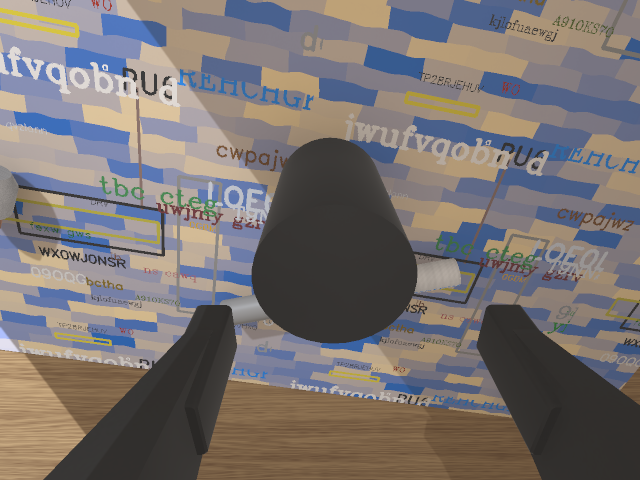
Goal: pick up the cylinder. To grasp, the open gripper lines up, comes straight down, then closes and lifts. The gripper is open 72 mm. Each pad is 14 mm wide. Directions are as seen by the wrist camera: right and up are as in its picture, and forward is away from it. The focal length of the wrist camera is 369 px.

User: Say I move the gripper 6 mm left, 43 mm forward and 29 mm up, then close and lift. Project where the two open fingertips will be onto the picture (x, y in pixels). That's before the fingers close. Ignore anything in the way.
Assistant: (243, 231) and (419, 230)

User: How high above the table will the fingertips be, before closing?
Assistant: 52 mm

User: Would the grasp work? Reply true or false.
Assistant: true

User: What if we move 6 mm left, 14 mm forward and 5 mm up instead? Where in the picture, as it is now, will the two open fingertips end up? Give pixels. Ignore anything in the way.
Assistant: (227, 302) and (445, 301)

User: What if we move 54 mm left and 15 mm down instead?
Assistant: (52, 378) and (296, 377)

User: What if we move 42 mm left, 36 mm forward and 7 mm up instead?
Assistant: (150, 286) and (333, 285)

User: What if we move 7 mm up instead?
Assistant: (234, 302) and (480, 302)

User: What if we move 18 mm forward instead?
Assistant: (247, 314) and (457, 314)

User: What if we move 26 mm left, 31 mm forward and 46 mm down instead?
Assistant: (185, 428) and (376, 428)
